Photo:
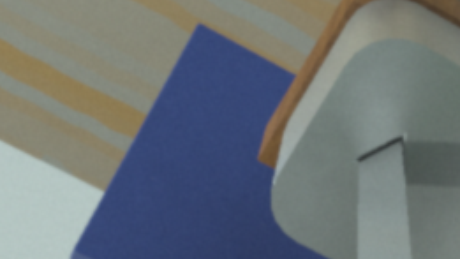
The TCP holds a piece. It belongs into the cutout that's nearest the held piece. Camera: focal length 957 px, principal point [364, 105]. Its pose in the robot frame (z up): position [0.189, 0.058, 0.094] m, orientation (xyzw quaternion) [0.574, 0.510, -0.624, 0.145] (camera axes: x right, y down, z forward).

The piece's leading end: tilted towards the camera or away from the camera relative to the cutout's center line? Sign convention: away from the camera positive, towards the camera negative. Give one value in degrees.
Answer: 0

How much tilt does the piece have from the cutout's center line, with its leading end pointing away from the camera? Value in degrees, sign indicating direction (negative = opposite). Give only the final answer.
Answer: 0

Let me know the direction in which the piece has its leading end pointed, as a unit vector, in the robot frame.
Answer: [-0.81, -0.59, 0.01]

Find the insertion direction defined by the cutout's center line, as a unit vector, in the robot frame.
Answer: [-0.81, -0.58, 0.00]

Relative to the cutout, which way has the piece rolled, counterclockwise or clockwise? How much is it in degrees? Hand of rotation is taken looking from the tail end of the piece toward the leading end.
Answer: 0 degrees

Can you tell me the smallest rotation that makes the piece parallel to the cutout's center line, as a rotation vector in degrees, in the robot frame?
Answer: [0, 0, 0]
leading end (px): [386, 162]
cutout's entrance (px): [387, 160]
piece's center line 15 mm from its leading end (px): [388, 206]

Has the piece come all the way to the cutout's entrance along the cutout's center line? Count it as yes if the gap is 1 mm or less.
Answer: yes
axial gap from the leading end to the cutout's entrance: 0.2 mm
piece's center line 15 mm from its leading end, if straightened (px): [388, 207]
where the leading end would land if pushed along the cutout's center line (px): [386, 162]
